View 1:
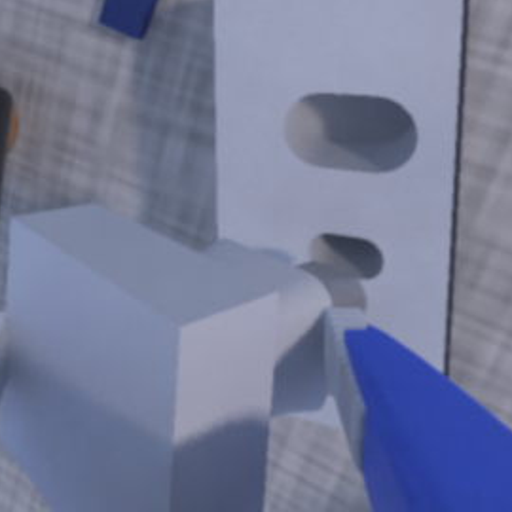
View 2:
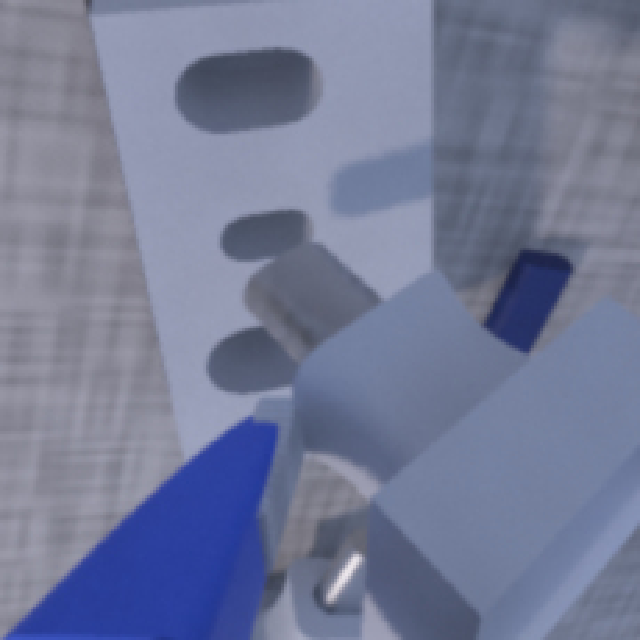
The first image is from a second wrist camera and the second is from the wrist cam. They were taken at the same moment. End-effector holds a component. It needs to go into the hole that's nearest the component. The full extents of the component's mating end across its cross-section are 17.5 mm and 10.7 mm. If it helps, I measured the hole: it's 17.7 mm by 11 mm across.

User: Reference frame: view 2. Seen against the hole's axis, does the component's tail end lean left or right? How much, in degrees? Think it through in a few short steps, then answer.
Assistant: Leading end at [283, 274]
50 mm back along its center line: [486, 467]
If it were straight, that would be at [330, 519]
The difference has a component of 171.3 px right
At about 7.32 px/mm, that's 171.3 / 7.32 = 23.4 mm
Its tail end leans asin(23.4 / 50) = 28° that way, so its leading end points left
Answer: Right, 28 degrees
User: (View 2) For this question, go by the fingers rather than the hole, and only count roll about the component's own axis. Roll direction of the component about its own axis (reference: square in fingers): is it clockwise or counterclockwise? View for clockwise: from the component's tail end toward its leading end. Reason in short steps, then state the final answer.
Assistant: Across its leading end, its midline runs from [243, 298] to [320, 252]
Square in the fingers, that would run from [244, 302] to [320, 247]
So it's rolled about 8° clockwise
Answer: Clockwise
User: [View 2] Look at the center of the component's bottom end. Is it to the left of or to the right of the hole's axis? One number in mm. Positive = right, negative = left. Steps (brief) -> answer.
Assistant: Leading end at [283, 274], hole at [268, 235]
Gap along the axis ≈ 13.6 mm
Pushed straight in, it lands at [274, 228]
Its miss has a component of 7.8 px right
Scale that way ≈ 5.48 px/mm
Offset = 7.8 / 5.48 = 1.4 mm
Answer: 1.4
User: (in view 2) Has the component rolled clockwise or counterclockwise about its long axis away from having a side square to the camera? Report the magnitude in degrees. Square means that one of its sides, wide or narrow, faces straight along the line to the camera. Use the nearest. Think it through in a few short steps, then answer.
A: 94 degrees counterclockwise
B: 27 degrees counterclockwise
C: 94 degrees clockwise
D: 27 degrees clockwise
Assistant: Across its leading end, its midline runs from [243, 298] to [320, 252]
Square to the camera, that would run from [248, 309] to [316, 240]
So it's rolled about 27° clockwise
Answer: D
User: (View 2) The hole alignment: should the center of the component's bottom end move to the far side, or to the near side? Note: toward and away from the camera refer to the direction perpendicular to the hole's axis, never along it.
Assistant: Far side
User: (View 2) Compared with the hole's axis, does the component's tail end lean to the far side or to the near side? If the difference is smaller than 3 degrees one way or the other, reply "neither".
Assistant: Far side
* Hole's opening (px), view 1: [345, 256]
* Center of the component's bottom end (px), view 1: [333, 290]
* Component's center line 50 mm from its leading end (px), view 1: [162, 358]
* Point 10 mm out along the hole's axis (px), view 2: [273, 269]
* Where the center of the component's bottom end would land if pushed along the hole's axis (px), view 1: [339, 261]
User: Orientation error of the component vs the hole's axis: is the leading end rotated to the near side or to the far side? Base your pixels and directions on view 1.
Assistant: Far side
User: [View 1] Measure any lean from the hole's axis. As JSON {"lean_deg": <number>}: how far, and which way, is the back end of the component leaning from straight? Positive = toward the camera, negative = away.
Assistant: {"lean_deg": 5}
